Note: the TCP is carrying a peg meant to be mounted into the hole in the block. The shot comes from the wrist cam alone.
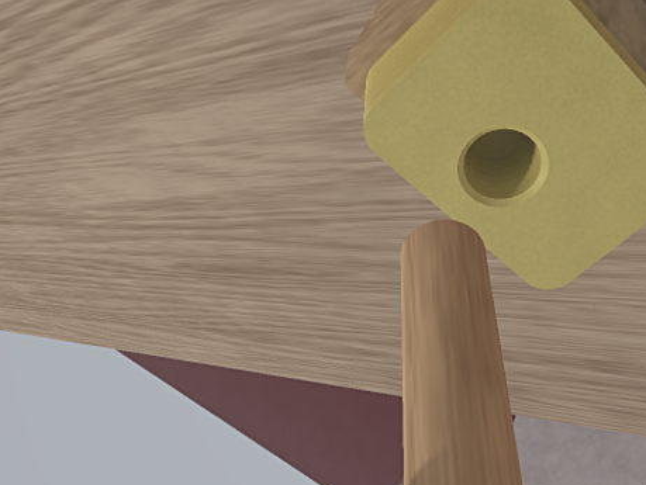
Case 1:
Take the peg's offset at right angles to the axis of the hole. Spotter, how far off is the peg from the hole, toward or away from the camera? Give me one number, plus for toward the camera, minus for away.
+6.9 mm
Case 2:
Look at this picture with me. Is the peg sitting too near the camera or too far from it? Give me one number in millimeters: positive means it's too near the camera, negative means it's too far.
+6.9 mm
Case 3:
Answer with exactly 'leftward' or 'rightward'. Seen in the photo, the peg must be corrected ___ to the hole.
rightward
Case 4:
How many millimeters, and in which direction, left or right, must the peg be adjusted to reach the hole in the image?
12.9 mm, right
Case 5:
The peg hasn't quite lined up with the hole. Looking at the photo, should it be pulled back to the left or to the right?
It should be pulled back to the right.
